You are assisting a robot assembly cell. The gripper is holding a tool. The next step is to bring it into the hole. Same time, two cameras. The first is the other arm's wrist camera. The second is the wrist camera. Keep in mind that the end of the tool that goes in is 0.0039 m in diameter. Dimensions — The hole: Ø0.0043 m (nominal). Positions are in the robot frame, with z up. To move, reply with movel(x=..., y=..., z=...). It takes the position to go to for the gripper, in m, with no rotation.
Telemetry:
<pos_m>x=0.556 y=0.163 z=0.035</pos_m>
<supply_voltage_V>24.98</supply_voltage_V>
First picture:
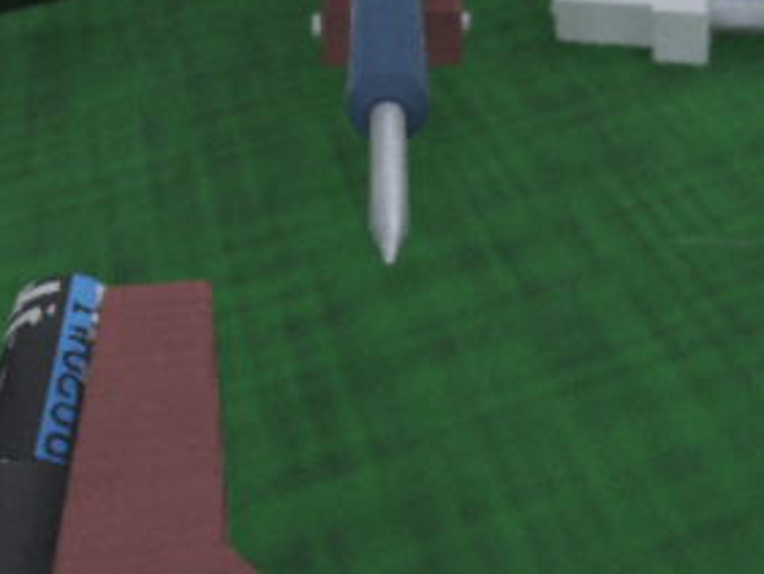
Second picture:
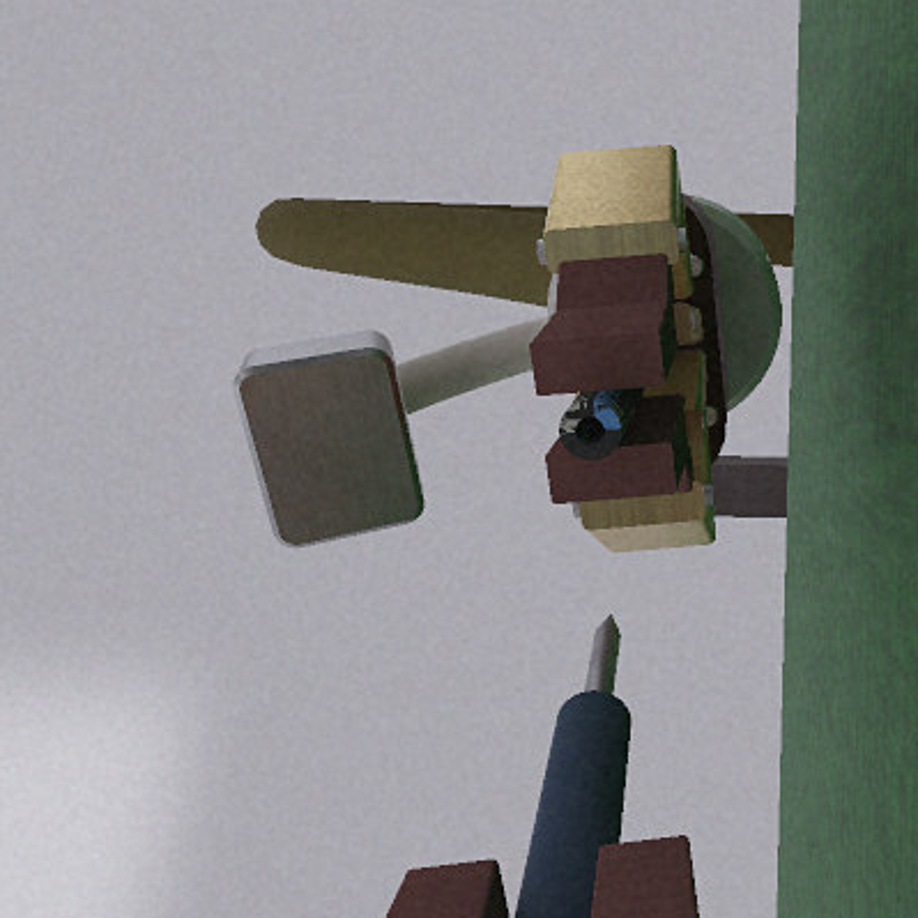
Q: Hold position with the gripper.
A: movel(x=0.556, y=0.163, z=0.035)
